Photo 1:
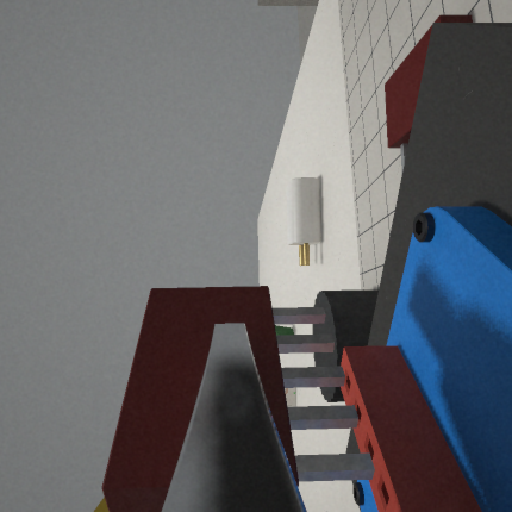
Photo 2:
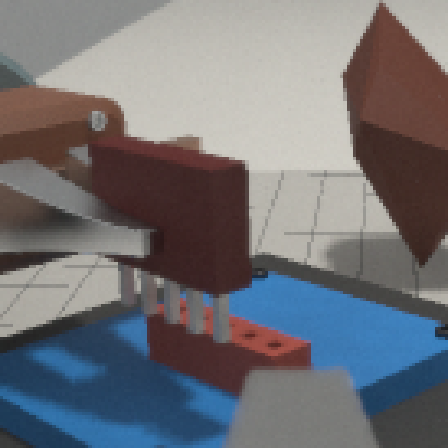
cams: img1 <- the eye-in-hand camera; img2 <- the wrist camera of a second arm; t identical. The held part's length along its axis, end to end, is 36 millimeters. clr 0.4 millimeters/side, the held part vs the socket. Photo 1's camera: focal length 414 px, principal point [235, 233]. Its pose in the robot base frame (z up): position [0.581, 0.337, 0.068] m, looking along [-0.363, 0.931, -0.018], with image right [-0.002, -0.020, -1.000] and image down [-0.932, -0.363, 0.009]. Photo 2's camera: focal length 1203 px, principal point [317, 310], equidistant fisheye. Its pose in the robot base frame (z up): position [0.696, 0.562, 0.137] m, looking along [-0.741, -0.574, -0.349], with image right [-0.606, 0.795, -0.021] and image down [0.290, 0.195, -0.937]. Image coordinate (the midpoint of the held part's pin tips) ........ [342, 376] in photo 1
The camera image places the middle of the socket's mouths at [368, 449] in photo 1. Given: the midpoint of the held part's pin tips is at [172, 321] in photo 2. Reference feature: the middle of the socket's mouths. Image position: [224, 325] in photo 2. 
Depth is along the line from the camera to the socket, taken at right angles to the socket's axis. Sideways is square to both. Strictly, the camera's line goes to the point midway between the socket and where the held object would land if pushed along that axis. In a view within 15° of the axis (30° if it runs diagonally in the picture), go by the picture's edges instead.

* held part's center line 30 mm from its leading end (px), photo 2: [164, 181]
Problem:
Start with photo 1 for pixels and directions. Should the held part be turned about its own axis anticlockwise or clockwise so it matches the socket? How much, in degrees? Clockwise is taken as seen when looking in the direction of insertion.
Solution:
anticlockwise, 2 degrees
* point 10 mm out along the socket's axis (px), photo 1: [316, 450]
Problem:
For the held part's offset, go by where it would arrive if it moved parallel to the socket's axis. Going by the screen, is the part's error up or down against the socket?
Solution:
The error is up on the screen.
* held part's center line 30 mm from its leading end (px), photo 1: [171, 380]
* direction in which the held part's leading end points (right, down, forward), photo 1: [1.00, -0.02, 0.02]
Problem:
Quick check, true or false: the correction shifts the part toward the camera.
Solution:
False
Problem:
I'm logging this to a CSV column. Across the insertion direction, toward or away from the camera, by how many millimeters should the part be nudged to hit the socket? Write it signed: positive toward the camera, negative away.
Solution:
-11
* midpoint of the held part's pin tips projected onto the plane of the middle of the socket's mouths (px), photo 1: [378, 375]
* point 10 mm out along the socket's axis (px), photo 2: [222, 282]
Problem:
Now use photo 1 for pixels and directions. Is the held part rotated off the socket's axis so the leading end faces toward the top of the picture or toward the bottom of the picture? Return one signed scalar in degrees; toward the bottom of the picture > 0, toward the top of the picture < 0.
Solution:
-1
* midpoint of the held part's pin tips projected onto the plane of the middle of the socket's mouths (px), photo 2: [174, 349]
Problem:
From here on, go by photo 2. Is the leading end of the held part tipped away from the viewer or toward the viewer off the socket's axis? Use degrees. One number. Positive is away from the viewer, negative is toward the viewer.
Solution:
-1
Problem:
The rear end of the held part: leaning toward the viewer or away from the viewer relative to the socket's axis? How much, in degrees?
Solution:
away, 1 degree
